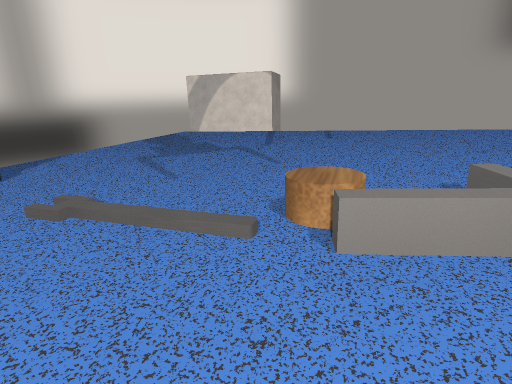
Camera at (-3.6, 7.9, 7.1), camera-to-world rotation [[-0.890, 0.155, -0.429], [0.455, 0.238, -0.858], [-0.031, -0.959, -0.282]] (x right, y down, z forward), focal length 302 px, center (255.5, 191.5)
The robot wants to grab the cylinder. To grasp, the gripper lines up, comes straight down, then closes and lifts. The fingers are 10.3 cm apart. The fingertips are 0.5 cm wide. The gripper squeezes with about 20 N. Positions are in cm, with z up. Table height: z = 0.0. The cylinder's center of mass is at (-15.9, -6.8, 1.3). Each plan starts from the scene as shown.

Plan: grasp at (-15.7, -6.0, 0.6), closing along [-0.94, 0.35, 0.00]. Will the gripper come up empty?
No.

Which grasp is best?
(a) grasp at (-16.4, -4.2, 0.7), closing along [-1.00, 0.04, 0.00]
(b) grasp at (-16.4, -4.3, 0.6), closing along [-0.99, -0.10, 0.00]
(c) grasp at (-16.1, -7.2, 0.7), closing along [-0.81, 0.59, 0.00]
(c)

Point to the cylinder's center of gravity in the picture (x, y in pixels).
(323, 194)
